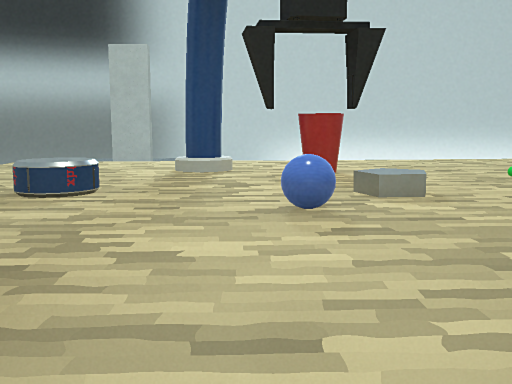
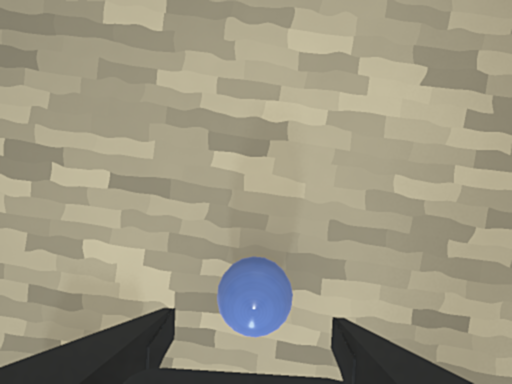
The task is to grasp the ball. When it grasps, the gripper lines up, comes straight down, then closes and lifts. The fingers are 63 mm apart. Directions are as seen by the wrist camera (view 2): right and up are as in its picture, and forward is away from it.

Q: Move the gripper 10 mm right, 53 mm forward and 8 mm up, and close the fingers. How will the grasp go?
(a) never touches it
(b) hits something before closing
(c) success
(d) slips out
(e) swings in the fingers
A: d

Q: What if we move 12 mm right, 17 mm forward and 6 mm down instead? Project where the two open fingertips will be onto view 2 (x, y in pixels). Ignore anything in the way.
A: (210, 320) and (347, 328)

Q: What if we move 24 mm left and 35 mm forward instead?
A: (149, 292) and (267, 299)

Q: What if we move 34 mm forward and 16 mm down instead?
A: (193, 324) and (314, 331)

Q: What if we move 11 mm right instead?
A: (202, 323) and (358, 332)
